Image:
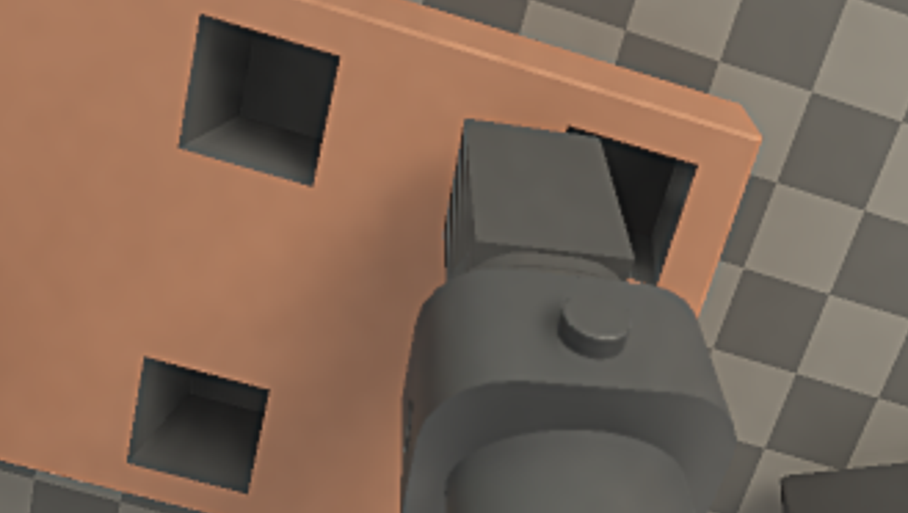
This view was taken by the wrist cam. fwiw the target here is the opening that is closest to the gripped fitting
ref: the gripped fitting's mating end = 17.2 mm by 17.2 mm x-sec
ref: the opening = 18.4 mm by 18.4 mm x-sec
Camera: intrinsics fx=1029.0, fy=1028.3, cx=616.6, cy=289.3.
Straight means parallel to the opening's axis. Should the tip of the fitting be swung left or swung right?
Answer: It should be swung right.
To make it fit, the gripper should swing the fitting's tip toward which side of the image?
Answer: Right
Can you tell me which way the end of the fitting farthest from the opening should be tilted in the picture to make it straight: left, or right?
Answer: Left
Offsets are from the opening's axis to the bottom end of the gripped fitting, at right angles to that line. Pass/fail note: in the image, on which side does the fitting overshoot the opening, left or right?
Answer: Left
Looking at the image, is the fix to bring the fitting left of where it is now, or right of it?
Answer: The fix is to bring it right.
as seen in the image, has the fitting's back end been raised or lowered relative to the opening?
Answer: it's been lowered.
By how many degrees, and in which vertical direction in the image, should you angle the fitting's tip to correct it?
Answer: 18° down
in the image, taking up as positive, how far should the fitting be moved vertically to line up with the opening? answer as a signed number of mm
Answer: -5.0 mm
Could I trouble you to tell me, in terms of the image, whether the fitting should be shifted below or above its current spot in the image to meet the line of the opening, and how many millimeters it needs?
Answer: Below, 5.0 mm
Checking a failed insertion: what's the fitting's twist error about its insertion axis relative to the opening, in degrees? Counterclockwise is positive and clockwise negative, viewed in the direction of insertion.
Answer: 4°
